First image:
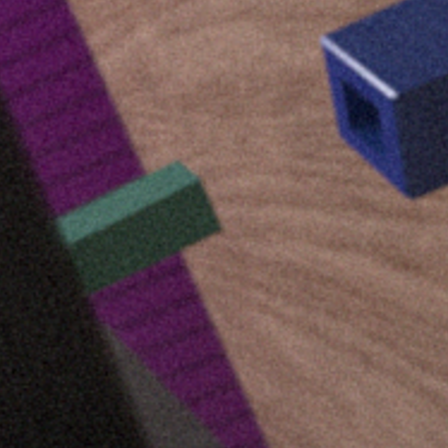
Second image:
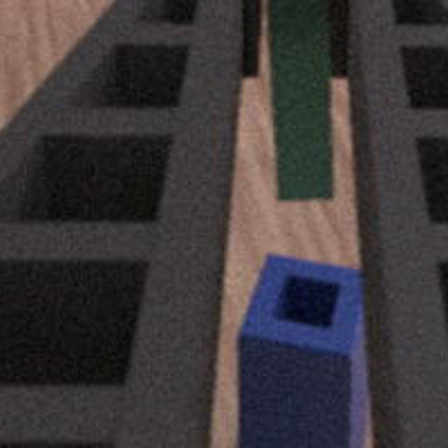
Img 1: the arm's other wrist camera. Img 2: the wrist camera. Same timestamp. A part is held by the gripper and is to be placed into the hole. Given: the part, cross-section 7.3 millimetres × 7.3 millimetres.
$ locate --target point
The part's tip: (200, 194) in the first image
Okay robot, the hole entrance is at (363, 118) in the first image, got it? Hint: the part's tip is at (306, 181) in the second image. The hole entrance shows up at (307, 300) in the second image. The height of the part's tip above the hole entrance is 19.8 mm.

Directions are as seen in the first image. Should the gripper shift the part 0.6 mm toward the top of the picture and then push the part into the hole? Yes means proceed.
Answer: No. Tilt the part's tail end 3° toward the top of the picture, pivoting on its tip. Turn it 13° clockwise, as seen from its tail end. Then make that move, and push it straight in.
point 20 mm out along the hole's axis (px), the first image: (195, 191)
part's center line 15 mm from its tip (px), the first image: (82, 252)
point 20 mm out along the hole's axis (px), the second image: (309, 177)
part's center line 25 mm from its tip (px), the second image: (297, 11)
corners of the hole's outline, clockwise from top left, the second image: (285, 273), (342, 284), (330, 329), (271, 318)
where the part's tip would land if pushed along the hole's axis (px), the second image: (304, 303)
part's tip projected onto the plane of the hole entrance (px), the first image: (366, 122)
